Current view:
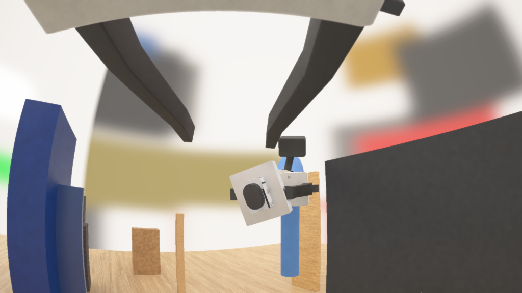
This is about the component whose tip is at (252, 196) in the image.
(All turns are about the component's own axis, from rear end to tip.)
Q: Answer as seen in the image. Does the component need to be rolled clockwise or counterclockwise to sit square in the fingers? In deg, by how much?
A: Clockwise, 17.8 degrees
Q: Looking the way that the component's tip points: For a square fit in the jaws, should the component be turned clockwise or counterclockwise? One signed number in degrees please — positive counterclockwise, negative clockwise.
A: 17.8
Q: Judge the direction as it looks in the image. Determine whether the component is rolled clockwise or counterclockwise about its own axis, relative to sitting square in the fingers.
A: Counterclockwise
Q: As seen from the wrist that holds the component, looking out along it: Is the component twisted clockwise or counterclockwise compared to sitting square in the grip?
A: Clockwise
